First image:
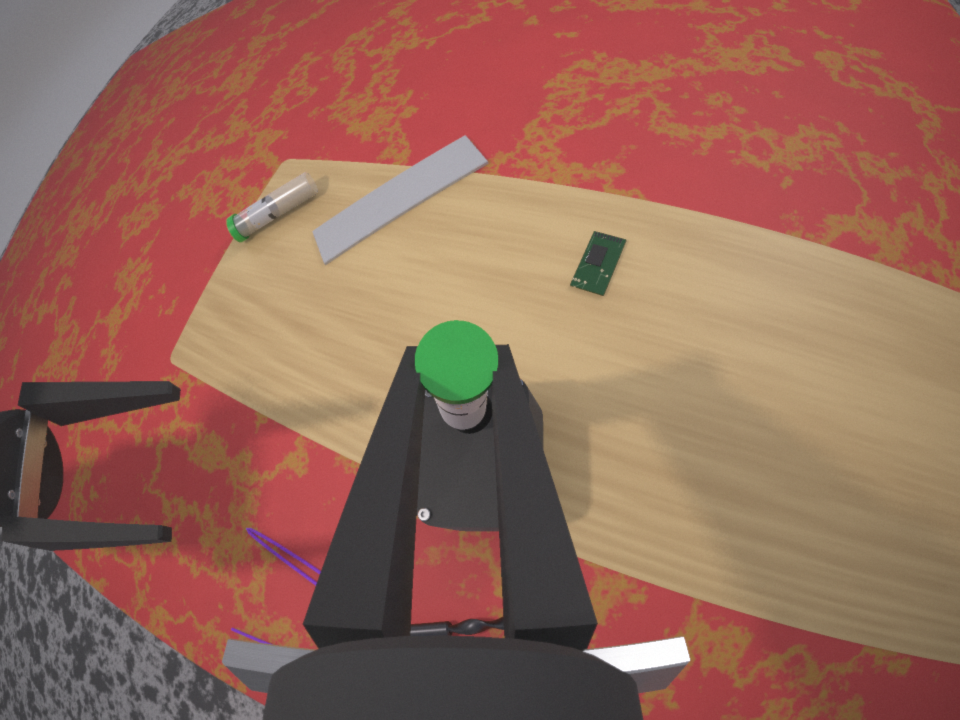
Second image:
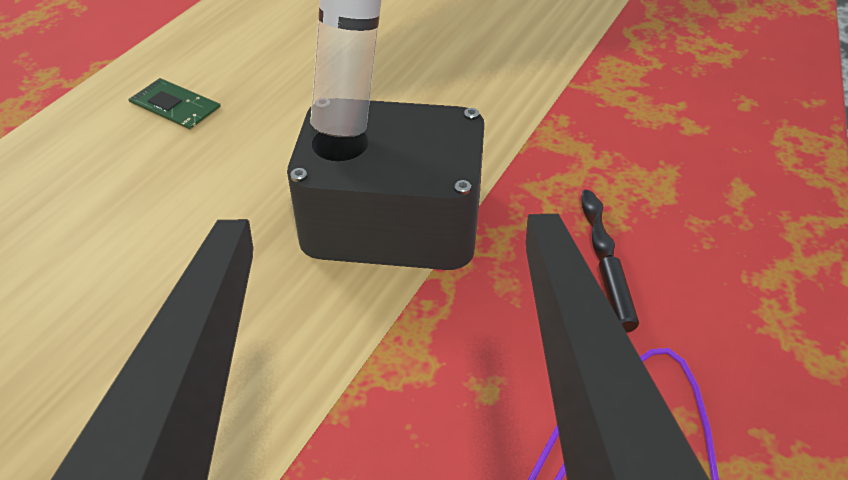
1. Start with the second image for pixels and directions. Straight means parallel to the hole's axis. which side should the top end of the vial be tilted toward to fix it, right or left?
left
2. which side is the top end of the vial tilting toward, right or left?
right
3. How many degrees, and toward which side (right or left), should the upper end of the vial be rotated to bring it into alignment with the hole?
10° to the left
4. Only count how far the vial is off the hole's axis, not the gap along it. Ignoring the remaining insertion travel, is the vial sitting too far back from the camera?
No.
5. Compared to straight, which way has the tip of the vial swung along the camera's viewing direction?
Toward the camera
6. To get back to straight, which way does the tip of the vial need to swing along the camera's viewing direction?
Away from the camera
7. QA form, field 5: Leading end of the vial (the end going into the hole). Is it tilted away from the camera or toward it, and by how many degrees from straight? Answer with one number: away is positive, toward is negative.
-15°
